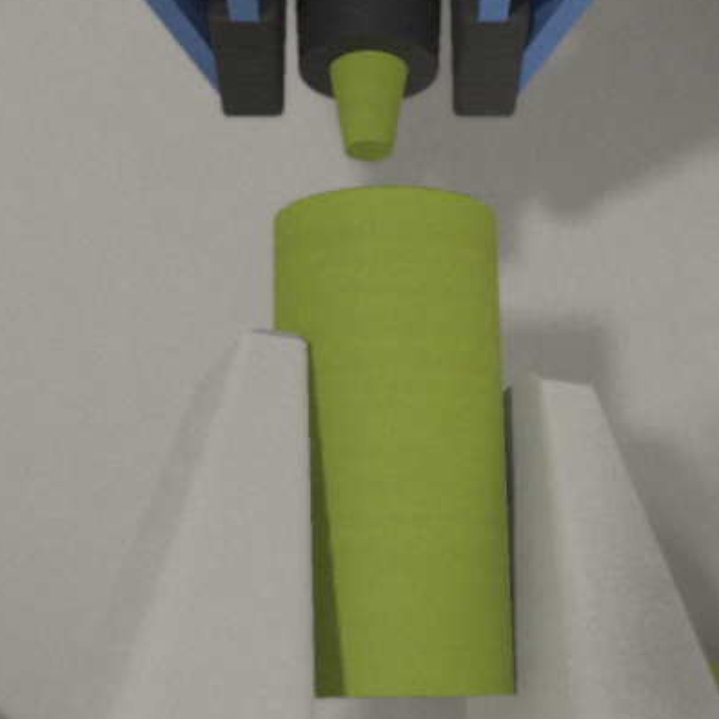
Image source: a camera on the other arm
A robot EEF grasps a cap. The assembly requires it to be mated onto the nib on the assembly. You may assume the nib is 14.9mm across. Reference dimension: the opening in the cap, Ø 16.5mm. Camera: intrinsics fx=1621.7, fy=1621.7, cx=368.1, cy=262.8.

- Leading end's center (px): (384, 218)
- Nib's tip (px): (368, 151)
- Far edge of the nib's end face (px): (368, 162)
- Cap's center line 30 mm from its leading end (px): (391, 577)
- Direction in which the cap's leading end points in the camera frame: [-0.01, -0.96, 0.26]
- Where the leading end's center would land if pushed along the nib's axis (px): (384, 99)
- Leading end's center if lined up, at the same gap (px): (368, 264)
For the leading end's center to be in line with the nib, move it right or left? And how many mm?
Left, 1.4 mm
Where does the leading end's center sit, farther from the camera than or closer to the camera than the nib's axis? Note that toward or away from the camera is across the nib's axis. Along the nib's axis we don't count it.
Closer
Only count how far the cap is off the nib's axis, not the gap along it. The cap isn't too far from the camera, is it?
No, it isn't.
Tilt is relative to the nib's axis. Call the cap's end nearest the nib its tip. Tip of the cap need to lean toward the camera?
No
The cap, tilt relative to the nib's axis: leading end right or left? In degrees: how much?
Left, 0.8 deg
